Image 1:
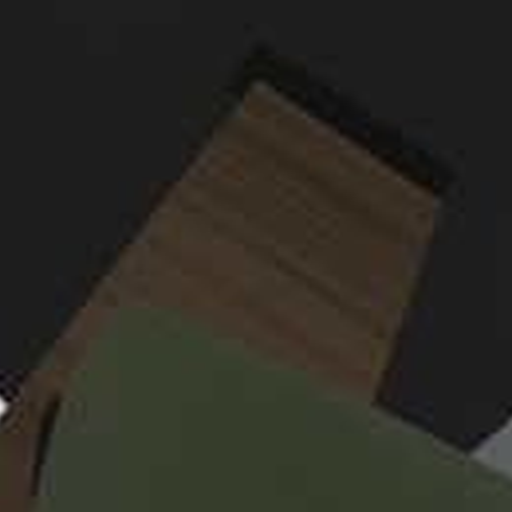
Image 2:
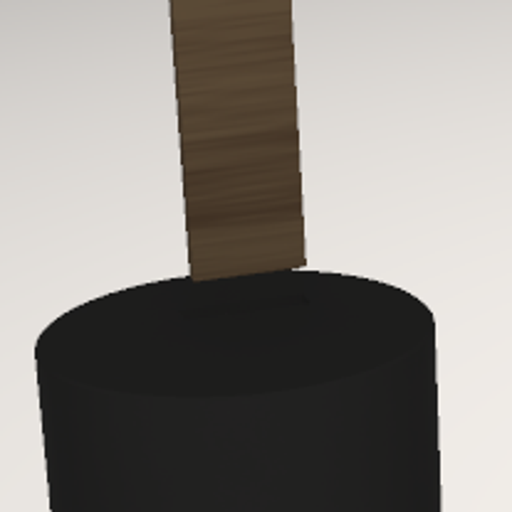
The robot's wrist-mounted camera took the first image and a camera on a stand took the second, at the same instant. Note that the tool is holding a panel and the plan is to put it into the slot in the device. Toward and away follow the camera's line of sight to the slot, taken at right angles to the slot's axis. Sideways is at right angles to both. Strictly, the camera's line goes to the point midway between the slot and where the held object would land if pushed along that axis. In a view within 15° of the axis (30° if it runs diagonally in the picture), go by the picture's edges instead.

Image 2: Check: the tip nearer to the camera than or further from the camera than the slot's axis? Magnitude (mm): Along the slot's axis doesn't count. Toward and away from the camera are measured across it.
0.1 mm further

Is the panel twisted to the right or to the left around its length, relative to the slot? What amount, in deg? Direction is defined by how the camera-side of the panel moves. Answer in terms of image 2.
0°
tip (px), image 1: (339, 156)
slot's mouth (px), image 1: (340, 130)
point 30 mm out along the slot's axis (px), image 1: (271, 256)
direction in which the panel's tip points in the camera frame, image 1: [0.25, -0.40, 0.88]
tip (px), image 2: (248, 272)
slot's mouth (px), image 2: (244, 306)
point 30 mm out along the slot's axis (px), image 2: (230, 101)
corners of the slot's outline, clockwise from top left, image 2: (178, 310), (302, 293), (310, 303), (184, 320)
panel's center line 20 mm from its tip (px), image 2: (238, 135)
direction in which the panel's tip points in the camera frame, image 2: [0.09, 0.91, 0.40]
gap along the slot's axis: 5.1 mm
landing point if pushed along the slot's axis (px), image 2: (250, 306)
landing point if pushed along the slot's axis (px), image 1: (349, 137)

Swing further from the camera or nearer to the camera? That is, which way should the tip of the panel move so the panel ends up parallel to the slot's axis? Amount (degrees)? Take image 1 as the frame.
0°

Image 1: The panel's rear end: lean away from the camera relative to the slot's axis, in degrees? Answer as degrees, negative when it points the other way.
0
